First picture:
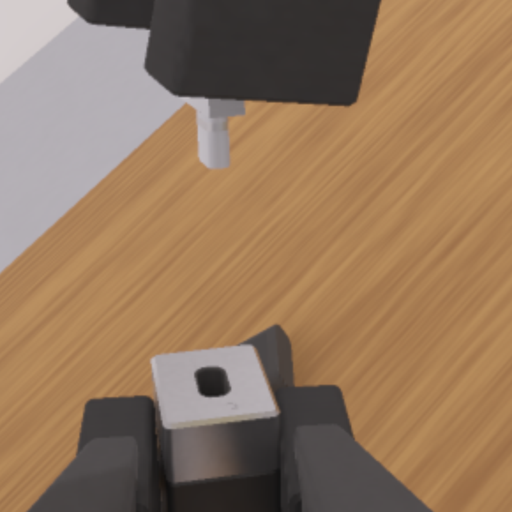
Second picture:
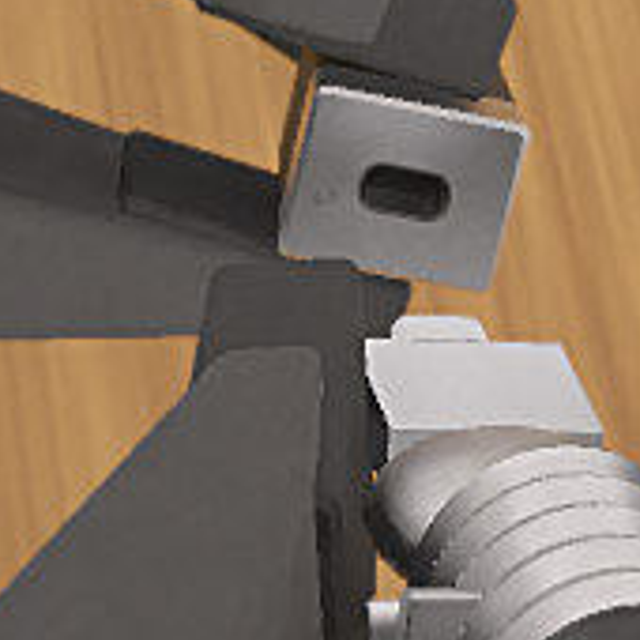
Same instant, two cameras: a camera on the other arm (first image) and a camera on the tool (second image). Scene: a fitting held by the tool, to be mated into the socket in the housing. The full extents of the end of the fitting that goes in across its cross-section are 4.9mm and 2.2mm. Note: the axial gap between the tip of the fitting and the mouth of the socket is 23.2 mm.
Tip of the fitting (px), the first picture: (214, 163)
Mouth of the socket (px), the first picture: (212, 381)
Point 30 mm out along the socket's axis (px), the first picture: (200, 96)
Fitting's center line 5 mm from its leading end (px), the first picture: (211, 111)
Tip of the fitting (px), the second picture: (435, 334)
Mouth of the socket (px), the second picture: (404, 192)
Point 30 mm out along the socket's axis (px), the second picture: (436, 355)
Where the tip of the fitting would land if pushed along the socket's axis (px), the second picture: (411, 212)
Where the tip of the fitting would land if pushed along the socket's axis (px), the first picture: (222, 376)
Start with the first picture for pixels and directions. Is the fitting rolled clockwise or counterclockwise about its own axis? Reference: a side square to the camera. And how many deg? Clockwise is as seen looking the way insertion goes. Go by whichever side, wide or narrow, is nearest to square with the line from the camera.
Counterclockwise, 14 degrees
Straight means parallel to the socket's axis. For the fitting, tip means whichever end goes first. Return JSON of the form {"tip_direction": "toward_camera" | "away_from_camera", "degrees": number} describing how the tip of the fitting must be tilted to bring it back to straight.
{"tip_direction": "away_from_camera", "degrees": 6}
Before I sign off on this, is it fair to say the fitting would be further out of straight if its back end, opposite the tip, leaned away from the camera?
Yes
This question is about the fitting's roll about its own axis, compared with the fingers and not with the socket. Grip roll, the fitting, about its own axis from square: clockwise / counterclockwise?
Clockwise
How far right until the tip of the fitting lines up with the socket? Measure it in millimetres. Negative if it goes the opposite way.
-1
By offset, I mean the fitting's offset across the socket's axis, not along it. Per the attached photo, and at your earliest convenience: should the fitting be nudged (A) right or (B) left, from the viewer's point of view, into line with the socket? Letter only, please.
B
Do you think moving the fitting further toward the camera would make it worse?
No
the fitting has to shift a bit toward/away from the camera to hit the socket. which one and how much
toward, 1 mm
